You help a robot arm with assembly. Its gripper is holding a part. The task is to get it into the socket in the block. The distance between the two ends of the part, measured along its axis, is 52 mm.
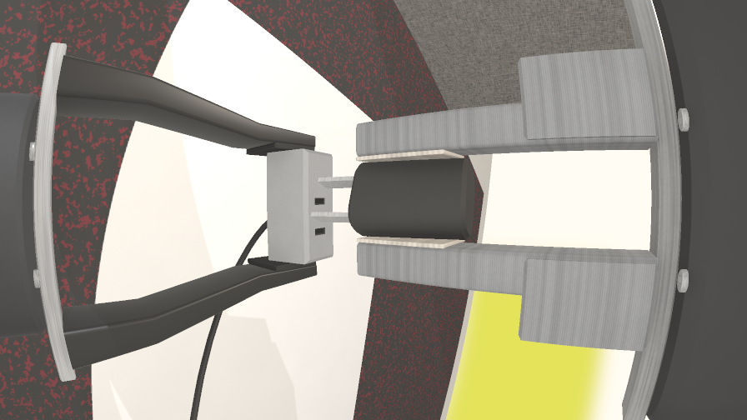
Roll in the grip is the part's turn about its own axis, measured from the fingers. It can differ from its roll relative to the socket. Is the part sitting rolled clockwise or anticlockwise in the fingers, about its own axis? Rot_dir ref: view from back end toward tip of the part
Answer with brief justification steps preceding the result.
Across its tip, its midline runs from (314, 219) to (322, 181)
Square in the fingers, that would run from (318, 220) to (318, 179)
So it's rolled about 21° clockwise
Answer: Clockwise
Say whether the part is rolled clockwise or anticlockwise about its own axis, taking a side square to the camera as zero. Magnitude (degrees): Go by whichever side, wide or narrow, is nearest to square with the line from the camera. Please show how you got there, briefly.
Across its tip, its midline runs from (314, 219) to (322, 181)
Square to the camera, that would run from (318, 220) to (318, 179)
So it's rolled about 21° clockwise
Answer: Clockwise, 21°
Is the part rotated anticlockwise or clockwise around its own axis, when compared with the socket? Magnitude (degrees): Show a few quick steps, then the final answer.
Across its tip, its midline runs from (314, 219) to (322, 181)
Matched to the socket, that would run from (318, 220) to (318, 179)
So it's rolled about 21° clockwise
Answer: Clockwise, 21°
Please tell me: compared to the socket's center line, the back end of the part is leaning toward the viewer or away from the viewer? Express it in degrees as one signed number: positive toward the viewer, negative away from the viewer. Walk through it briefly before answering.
If it were straight, the part would be seen about 56° from end-on
It's seen about 56° from end-on
Its back end leans 56 - 56 = 0°
Answer: 0
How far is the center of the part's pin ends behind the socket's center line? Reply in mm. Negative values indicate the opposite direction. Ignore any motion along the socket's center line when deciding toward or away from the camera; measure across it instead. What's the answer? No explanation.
-20.5
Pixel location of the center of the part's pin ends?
(318, 199)
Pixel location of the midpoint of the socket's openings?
(320, 216)
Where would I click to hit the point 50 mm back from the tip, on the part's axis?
(462, 199)
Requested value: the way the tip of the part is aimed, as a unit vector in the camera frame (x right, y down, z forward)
[-0.91, -0.01, 0.42]
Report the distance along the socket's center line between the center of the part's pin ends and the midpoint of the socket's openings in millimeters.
13.2 mm
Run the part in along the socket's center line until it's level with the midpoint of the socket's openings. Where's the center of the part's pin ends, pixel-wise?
(289, 200)
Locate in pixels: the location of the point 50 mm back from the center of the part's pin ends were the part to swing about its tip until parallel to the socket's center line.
(462, 199)
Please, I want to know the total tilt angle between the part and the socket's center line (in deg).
1°
